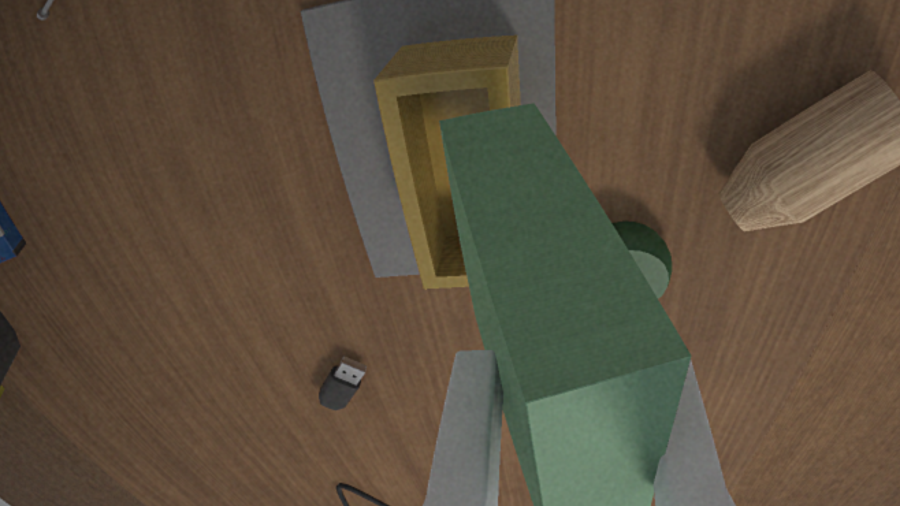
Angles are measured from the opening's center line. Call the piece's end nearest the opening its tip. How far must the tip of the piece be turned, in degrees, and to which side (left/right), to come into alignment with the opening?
17 degrees, right
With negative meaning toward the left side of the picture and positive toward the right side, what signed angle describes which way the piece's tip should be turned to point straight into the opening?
+17°
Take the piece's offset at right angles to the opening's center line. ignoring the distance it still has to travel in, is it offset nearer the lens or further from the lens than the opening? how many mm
nearer the lens, 9.3 mm
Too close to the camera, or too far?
Too close.
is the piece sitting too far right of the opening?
yes
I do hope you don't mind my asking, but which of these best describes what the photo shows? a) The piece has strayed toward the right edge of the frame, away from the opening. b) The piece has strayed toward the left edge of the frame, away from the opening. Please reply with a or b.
a
